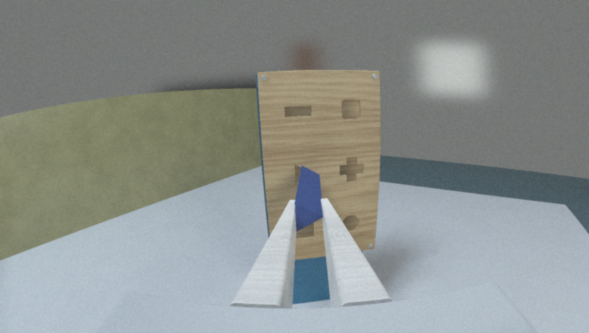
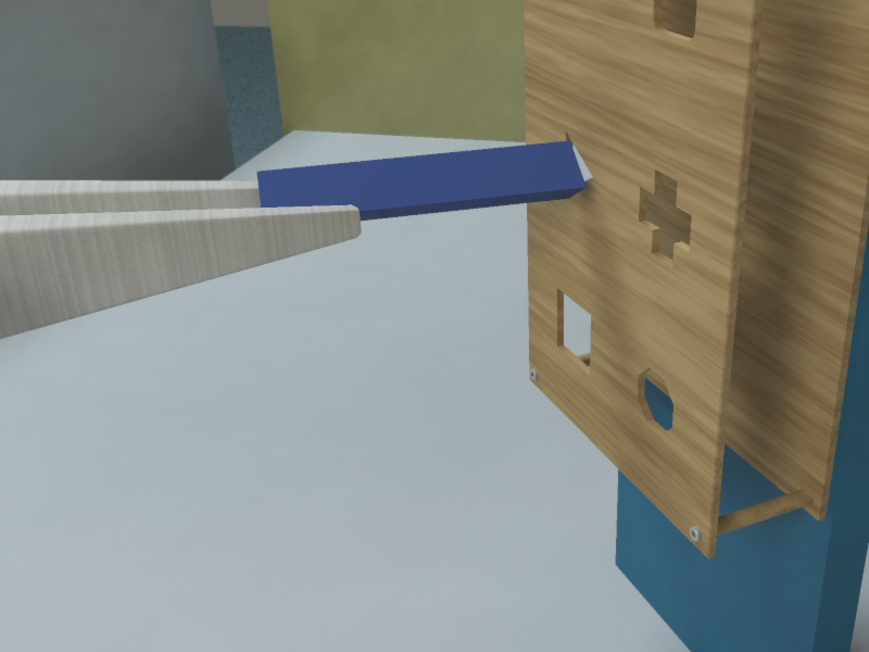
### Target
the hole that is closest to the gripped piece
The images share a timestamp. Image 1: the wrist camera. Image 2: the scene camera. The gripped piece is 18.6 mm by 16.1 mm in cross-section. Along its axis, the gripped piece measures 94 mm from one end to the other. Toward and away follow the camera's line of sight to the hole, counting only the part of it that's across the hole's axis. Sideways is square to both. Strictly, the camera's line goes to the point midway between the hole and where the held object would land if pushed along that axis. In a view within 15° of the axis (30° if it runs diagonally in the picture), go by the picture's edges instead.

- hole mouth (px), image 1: (300, 173)
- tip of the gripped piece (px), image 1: (307, 174)
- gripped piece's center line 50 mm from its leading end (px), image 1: (306, 192)
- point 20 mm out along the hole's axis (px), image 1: (304, 180)
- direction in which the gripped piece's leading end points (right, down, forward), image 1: [0.07, -0.23, 0.97]
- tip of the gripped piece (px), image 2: (575, 175)
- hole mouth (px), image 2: (574, 166)
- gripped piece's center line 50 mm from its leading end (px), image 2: (412, 192)
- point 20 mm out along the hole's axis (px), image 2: (515, 177)
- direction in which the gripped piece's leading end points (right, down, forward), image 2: [0.98, -0.12, 0.16]
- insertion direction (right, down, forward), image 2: [0.92, -0.22, 0.31]
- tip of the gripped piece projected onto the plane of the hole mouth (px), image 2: (584, 173)
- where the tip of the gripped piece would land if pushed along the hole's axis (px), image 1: (307, 173)

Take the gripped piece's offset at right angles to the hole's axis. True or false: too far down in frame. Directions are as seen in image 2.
True

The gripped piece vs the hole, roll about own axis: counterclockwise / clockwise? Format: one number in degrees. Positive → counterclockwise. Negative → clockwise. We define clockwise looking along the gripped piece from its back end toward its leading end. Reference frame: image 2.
0

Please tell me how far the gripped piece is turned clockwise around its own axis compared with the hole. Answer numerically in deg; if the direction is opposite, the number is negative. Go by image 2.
0

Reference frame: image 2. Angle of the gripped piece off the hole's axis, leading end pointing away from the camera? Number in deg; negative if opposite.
-9

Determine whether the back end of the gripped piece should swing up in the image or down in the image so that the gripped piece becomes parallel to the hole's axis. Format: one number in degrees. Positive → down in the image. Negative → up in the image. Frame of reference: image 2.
5

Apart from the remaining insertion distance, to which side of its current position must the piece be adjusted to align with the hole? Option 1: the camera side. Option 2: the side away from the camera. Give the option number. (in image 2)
2

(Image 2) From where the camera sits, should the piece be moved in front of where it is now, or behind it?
behind
